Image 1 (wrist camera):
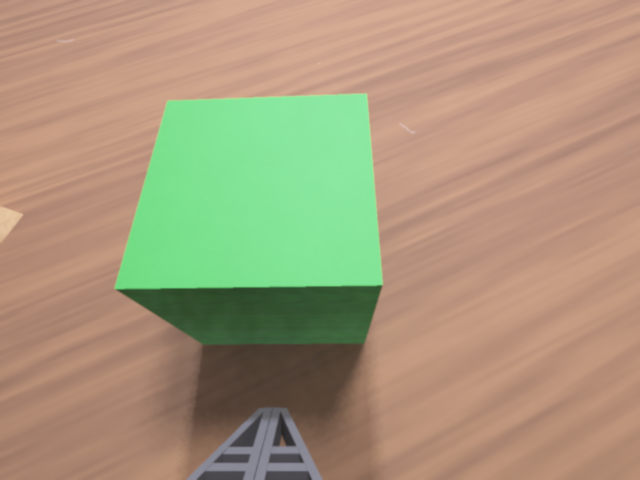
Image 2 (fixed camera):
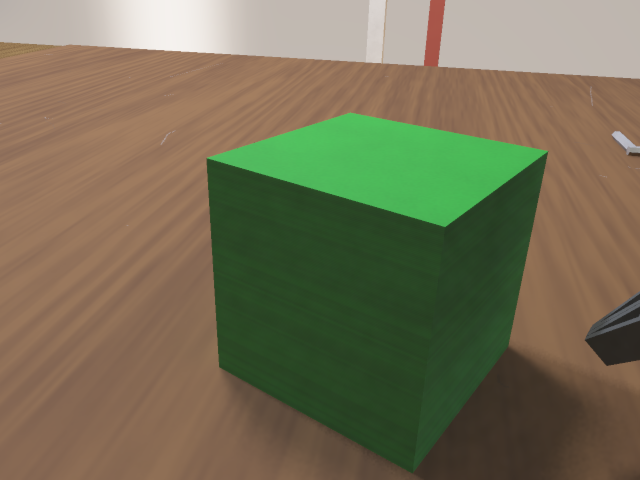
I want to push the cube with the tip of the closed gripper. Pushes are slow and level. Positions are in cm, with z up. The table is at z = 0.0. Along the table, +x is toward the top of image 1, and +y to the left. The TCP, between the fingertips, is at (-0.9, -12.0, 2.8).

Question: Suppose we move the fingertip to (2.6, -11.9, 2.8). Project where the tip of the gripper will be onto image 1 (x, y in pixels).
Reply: (275, 294)

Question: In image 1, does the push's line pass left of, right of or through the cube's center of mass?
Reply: Through it

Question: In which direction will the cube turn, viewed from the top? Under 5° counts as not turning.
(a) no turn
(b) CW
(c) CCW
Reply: a
